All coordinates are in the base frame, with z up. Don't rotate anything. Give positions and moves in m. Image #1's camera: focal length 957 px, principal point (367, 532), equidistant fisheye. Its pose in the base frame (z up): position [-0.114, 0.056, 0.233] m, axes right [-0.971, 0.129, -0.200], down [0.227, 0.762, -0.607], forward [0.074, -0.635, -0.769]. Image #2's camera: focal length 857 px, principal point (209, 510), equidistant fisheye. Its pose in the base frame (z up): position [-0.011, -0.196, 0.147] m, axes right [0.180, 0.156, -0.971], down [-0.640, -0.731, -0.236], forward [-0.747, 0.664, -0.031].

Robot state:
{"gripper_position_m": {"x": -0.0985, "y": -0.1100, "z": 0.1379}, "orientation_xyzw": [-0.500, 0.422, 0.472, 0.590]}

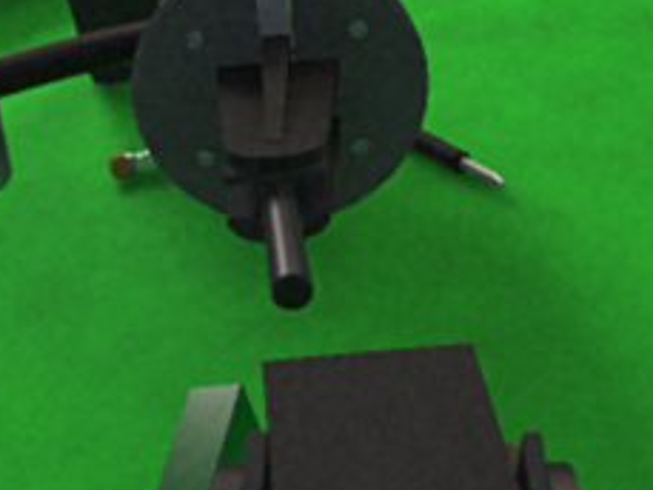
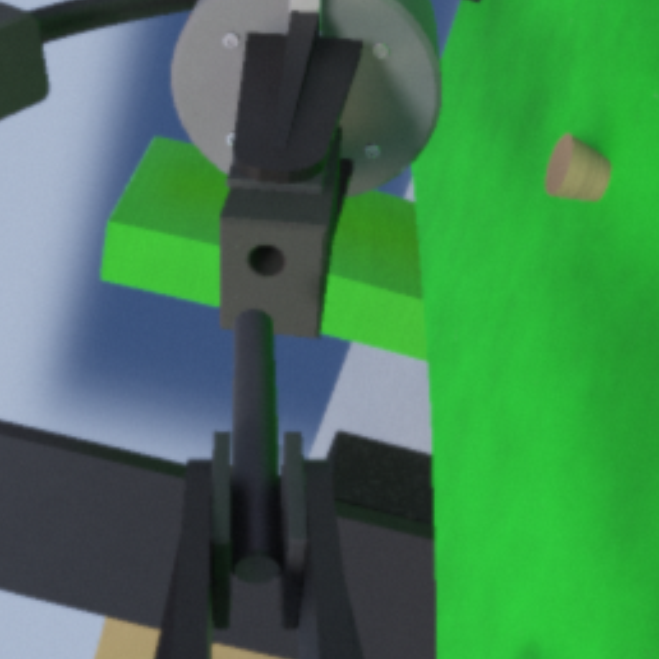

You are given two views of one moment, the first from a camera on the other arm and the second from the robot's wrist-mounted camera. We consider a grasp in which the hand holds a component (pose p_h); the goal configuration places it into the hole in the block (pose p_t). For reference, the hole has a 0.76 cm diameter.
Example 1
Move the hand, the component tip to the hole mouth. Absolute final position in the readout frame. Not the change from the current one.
{"x": -0.1020, "y": -0.0823, "z": 0.1377}
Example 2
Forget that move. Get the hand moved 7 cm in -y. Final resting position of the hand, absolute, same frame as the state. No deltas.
{"x": -0.0985, "y": -0.1800, "z": 0.1379}
